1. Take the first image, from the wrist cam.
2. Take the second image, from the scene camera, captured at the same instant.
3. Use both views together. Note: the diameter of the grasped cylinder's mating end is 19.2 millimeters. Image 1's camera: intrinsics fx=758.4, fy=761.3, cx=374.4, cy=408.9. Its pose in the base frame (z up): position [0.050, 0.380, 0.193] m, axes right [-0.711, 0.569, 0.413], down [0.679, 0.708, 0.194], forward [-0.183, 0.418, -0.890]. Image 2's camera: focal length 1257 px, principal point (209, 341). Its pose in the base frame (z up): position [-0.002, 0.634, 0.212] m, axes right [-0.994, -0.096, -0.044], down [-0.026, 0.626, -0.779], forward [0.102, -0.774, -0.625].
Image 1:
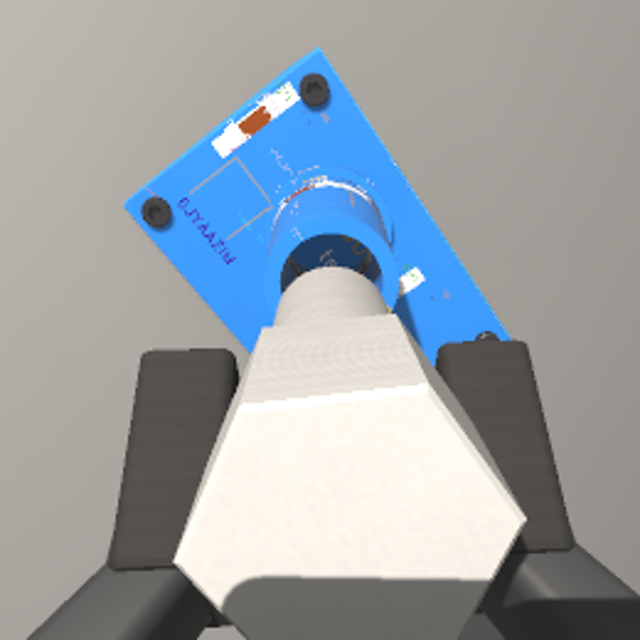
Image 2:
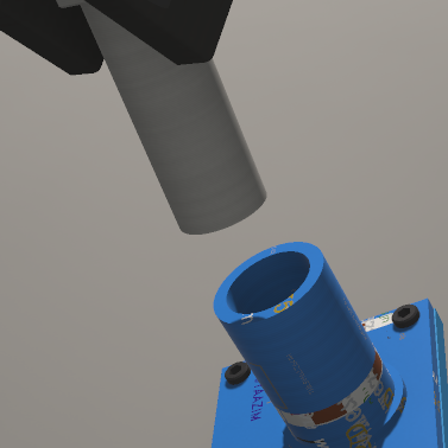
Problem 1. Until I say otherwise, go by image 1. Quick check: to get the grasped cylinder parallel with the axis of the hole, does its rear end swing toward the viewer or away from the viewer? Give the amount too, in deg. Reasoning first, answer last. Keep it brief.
If it were straight, the grasped cylinder would be seen about 21° from end-on
It's seen about 13° from end-on
Its rear end leans 21 - 13 = 8° toward the viewer, so its leading end points away from the viewer
Answer: 8 deg away
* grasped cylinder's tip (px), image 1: (332, 323)
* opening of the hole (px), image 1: (331, 284)
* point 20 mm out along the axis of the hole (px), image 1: (333, 322)
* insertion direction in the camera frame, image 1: [-0.07, -0.47, 0.88]
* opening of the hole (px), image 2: (267, 282)
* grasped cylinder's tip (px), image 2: (222, 209)
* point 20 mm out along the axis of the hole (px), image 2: (224, 209)
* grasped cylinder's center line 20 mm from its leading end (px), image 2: (185, 122)
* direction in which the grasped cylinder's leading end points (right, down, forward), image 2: [0.37, 0.81, 0.45]
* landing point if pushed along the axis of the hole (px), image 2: (266, 282)
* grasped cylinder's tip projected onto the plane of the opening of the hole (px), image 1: (330, 285)

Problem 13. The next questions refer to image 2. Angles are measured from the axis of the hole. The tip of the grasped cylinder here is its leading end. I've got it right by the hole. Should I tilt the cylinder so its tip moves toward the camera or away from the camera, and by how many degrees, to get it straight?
Tip away from the camera, 5°
